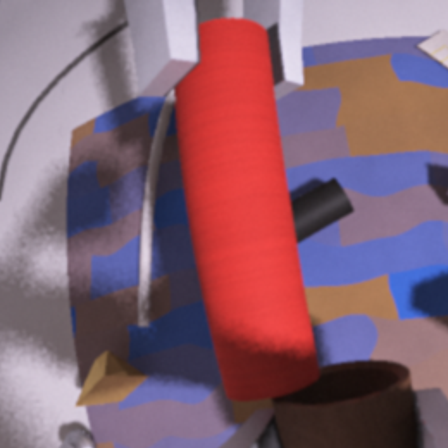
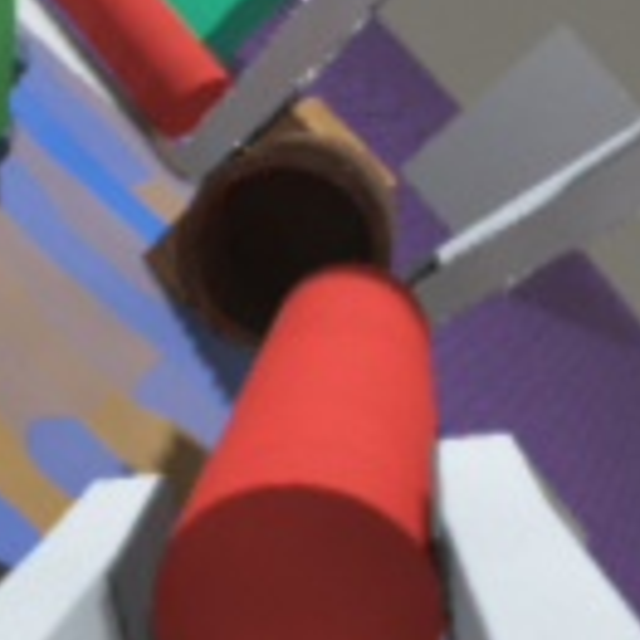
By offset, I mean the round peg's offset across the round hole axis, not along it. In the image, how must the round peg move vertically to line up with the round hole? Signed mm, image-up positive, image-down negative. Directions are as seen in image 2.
+16.7 mm
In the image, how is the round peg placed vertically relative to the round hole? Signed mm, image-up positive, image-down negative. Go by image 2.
-16.7 mm
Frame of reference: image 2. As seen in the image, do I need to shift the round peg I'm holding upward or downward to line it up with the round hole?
upward
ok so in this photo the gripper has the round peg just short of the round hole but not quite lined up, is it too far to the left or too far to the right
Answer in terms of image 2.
too far to the right
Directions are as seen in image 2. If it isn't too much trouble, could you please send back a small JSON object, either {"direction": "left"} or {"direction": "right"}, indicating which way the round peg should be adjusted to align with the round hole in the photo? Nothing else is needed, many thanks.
{"direction": "left"}
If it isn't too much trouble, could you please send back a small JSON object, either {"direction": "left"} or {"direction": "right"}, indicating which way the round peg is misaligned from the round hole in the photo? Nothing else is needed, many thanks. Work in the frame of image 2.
{"direction": "right"}
